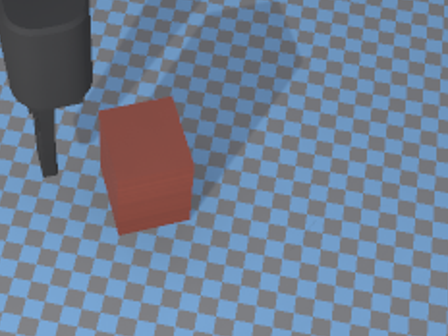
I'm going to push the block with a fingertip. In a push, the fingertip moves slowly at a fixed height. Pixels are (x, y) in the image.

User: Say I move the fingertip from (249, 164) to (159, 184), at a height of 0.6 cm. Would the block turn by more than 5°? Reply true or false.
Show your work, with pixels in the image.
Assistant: In the image, it goes mostly left.
The center of mass is at (145, 166). Projected to the push's height, it's at (144, 186).
The push's line passes through the center of mass.
Pushing left, through the center of mass, slides it with almost no turn.
Answer: false
